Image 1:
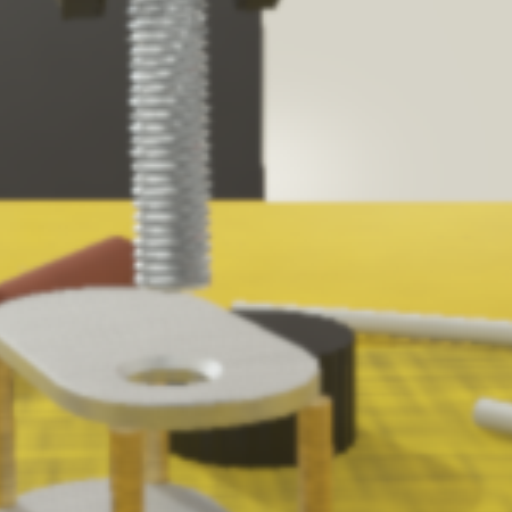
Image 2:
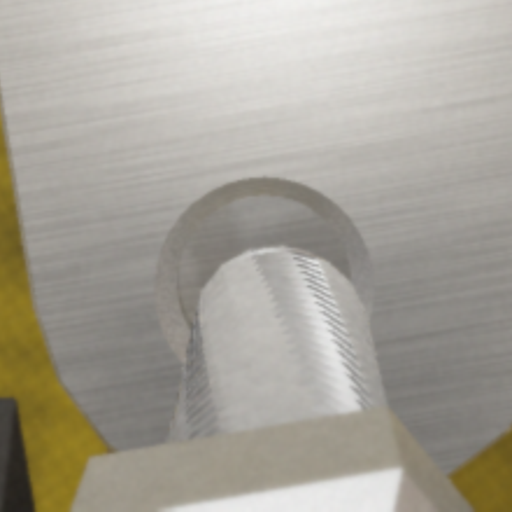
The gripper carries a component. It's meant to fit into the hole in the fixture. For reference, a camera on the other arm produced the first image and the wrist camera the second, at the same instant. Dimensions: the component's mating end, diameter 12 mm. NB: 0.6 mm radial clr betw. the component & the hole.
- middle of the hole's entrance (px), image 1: (168,370)
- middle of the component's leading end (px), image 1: (173,284)
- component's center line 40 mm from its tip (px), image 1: (168,19)
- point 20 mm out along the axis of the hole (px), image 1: (165,242)
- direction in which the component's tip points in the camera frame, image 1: [0.04, 0.99, 0.16]
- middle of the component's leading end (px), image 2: (279,332)
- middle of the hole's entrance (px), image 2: (264,288)
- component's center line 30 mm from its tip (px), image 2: (281,477)
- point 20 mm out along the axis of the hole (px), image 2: (262,355)
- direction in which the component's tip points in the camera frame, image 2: [0.00, 0.02, 1.00]
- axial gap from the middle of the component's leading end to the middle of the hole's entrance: 13.4 mm
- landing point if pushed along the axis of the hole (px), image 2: (279,289)
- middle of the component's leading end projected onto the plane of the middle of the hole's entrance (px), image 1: (175,369)
